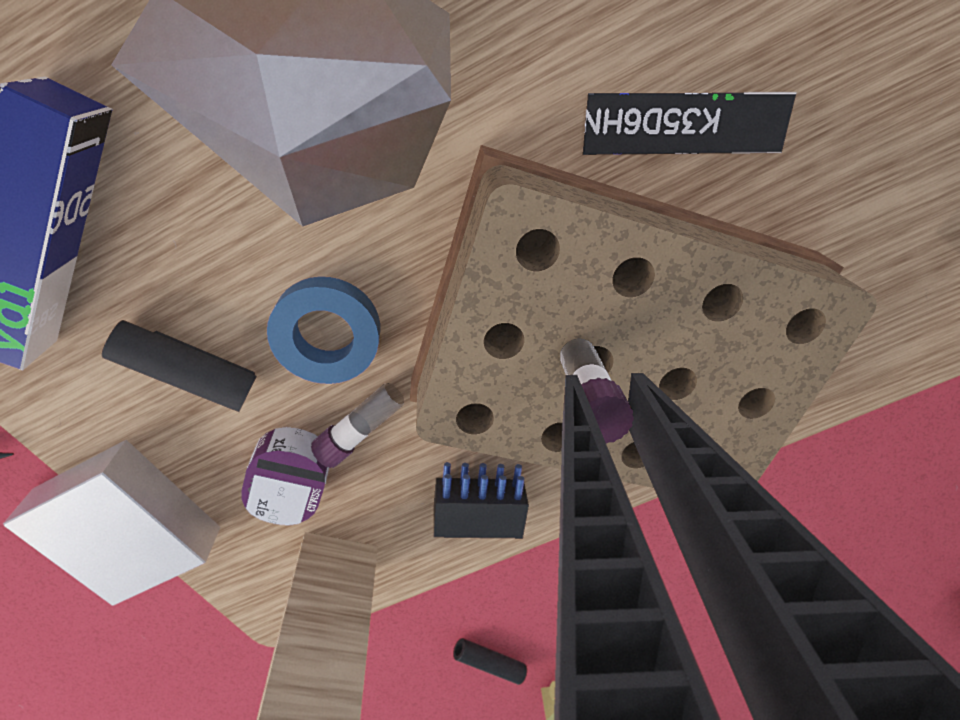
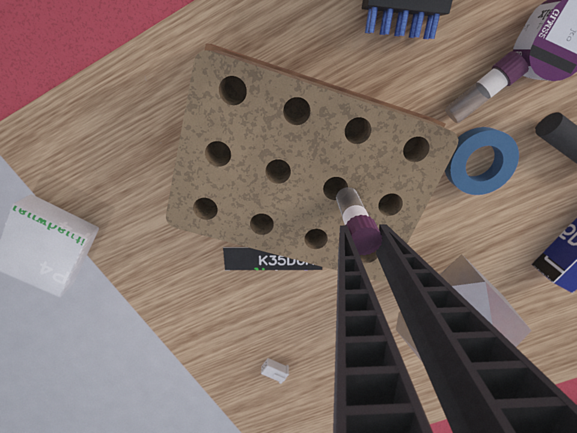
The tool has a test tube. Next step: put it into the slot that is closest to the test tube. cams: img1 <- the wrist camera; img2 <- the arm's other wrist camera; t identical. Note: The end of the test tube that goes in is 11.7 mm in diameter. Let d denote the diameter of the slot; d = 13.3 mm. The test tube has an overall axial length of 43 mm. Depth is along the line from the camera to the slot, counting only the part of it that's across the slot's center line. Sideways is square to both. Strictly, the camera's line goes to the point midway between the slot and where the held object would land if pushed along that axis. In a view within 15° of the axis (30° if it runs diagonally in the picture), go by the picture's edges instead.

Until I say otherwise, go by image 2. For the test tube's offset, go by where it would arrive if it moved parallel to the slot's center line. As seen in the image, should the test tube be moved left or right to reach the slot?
Left
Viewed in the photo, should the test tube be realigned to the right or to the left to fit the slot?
Left
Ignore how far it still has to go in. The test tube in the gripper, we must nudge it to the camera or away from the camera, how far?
To the camera, 6 mm.
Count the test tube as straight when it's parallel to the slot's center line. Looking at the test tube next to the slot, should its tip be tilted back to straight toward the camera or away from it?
Its tip should be tilted back away from the camera.
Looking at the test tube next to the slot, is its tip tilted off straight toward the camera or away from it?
Its tip is tilted off toward the camera.
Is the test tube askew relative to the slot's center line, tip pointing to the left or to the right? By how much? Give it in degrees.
0°
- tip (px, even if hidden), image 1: (577, 353)
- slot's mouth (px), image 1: (593, 363)
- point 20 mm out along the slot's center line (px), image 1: (609, 396)
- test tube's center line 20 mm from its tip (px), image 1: (589, 381)
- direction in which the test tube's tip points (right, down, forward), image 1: [-0.03, -0.42, 0.91]
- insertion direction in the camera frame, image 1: [-0.07, -0.50, 0.86]
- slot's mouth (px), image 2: (335, 188)
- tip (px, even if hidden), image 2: (346, 196)
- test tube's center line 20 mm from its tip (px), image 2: (354, 215)
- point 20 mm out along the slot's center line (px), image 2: (340, 203)
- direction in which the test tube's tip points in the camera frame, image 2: [-0.05, -0.50, 0.86]
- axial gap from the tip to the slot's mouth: 1 mm
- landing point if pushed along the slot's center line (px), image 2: (346, 195)
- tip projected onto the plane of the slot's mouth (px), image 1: (576, 352)
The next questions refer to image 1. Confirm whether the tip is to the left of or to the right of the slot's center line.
left
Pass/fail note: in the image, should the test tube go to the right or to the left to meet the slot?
To the right
